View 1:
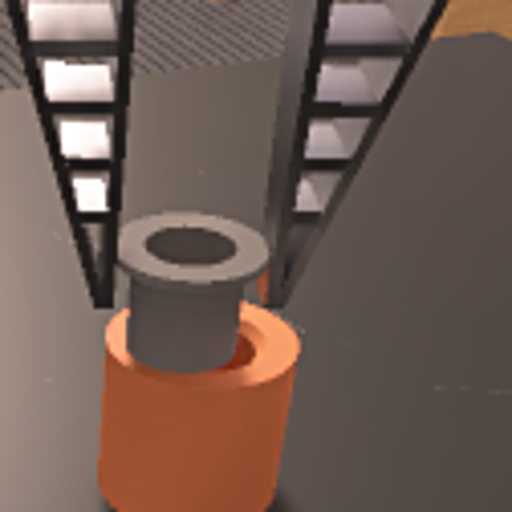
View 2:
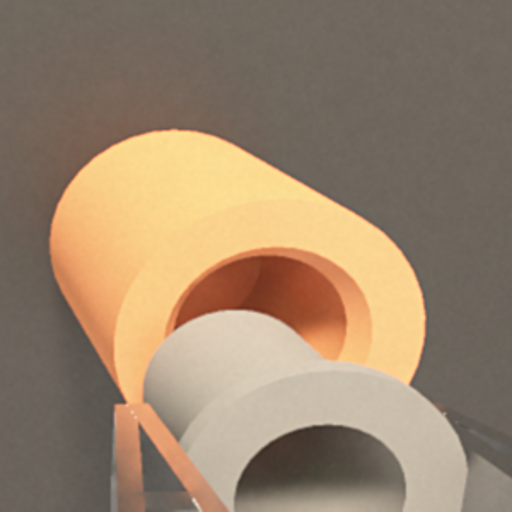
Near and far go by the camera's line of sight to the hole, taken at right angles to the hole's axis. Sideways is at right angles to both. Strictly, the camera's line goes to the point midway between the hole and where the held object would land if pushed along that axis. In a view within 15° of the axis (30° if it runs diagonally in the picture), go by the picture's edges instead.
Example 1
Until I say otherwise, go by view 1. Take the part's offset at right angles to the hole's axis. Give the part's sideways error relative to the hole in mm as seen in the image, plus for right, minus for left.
-4.2 mm

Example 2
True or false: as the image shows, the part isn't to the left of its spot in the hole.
False

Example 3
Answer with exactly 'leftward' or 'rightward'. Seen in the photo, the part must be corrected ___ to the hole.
rightward

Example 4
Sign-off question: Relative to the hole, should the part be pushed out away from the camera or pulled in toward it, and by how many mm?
Out away from the camera, 6.6 mm

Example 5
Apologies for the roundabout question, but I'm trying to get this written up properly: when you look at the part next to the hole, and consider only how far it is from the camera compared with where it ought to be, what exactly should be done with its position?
Move it farther from the camera

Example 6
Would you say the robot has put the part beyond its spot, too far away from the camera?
No
